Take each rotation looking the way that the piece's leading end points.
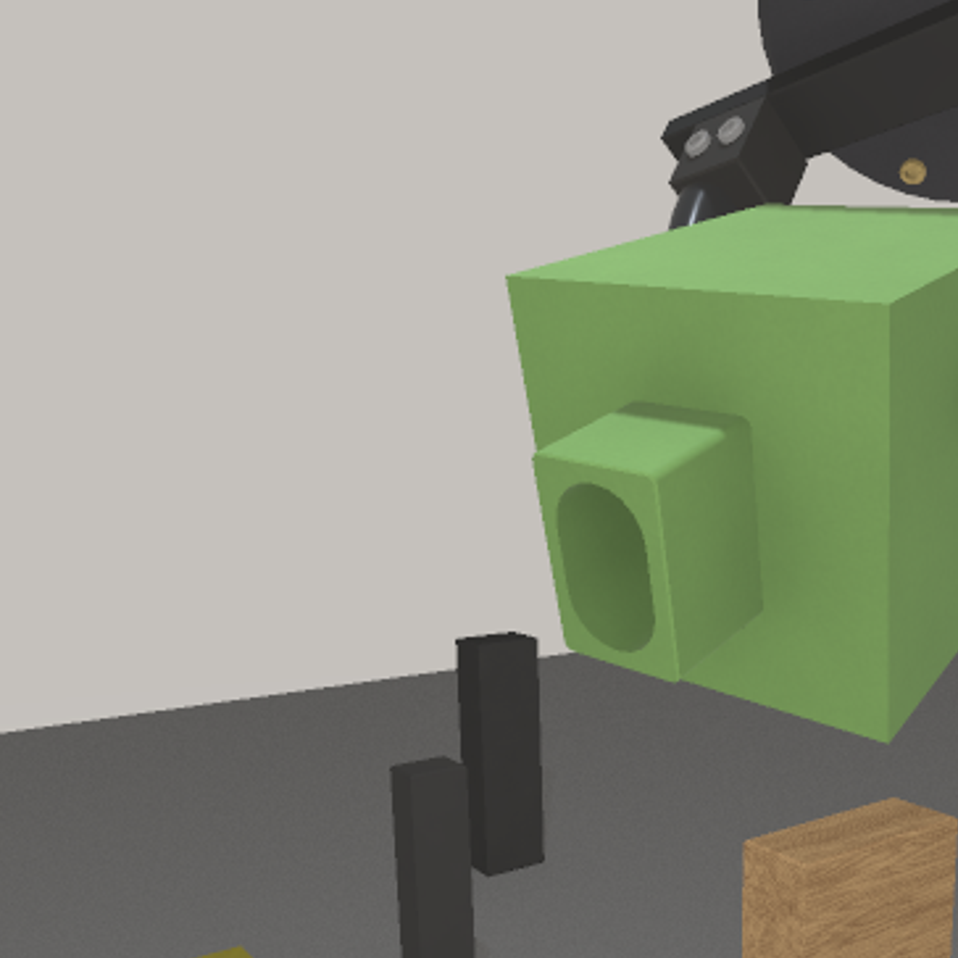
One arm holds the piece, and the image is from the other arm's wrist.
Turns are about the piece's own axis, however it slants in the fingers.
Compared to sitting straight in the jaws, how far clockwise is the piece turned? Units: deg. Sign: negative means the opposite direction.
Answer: -15
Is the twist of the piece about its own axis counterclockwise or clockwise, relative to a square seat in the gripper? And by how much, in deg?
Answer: Counterclockwise, 15°
